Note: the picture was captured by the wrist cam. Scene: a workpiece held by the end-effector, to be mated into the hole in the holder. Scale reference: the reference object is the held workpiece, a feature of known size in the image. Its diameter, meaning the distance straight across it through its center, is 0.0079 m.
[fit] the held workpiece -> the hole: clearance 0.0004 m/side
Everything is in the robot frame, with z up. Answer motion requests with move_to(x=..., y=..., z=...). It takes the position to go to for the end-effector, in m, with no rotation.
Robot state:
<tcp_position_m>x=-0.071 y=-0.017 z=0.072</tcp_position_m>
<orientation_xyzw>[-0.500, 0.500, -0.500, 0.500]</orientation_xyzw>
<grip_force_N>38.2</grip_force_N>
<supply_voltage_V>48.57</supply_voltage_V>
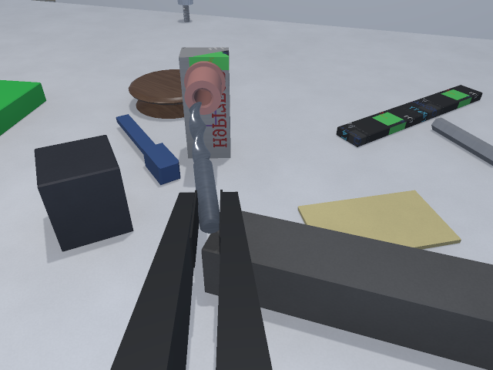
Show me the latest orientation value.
[-0.500, 0.500, -0.500, 0.500]
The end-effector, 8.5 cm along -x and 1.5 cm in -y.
move_to(x=-0.156, y=-0.032, z=0.072)
